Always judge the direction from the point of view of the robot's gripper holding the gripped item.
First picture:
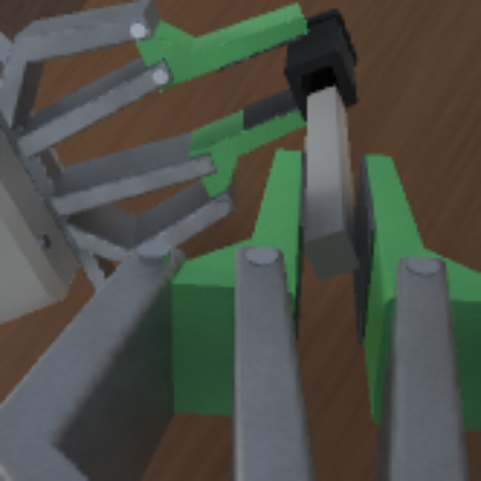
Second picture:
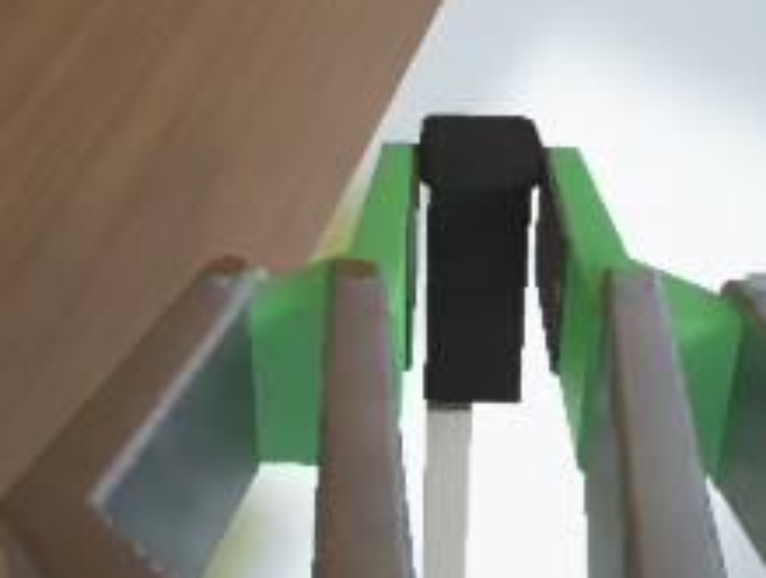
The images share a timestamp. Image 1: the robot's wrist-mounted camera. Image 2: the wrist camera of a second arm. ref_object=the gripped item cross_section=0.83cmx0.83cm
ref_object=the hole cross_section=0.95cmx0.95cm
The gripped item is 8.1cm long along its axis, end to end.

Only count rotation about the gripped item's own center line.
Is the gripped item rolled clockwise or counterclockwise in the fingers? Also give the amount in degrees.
counterclockwise, 25 deg
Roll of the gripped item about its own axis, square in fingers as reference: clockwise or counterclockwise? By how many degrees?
counterclockwise, 25 deg
